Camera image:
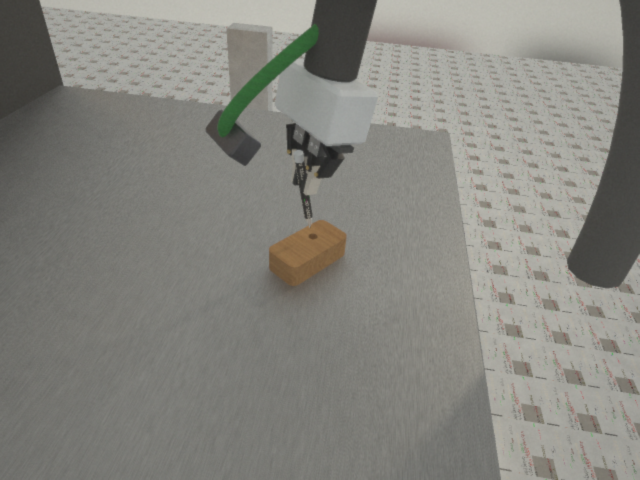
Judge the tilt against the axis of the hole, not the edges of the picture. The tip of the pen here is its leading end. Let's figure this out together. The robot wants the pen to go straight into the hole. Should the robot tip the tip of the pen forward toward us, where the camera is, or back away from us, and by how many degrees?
Forward toward us, 8 degrees.
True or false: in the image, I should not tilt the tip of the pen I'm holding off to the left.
False
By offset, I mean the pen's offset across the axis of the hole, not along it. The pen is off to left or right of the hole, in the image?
Left
